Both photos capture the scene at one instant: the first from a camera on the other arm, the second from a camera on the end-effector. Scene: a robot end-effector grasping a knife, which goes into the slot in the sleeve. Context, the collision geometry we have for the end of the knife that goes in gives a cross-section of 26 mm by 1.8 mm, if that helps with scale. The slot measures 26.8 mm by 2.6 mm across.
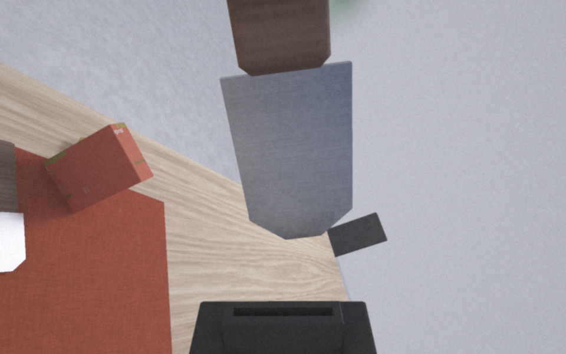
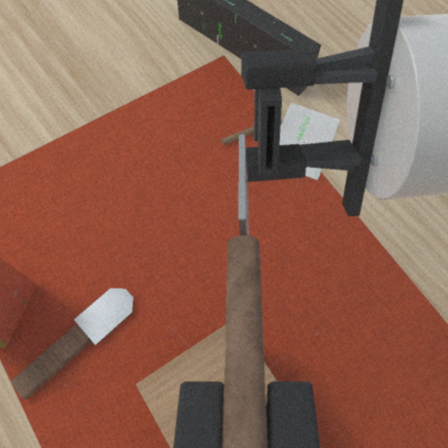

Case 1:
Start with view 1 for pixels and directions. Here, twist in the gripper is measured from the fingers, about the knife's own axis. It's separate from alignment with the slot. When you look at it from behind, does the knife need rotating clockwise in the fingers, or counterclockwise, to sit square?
clockwise

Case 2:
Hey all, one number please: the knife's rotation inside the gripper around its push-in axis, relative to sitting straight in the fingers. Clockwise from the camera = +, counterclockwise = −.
-2°

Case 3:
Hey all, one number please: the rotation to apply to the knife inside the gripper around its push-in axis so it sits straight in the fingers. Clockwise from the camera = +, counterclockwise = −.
2°

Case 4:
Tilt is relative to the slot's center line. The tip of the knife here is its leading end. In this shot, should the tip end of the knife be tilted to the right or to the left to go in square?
It should be tilted to the left.

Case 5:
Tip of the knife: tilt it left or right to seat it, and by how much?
Left by 7°

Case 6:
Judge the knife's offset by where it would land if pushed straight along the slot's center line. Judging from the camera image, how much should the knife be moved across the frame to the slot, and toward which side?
5.0 mm toward the left

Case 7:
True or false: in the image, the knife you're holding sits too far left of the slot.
False

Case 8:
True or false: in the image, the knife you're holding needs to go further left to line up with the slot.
True

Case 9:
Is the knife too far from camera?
Yes

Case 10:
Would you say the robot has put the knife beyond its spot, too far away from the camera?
Yes

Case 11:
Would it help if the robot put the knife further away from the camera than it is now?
No

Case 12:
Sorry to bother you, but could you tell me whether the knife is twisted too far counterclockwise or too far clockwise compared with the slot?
Counterclockwise

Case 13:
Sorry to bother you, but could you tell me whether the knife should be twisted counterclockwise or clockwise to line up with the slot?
Clockwise

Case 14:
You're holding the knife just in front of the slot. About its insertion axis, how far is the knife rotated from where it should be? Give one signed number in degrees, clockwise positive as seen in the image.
-3°
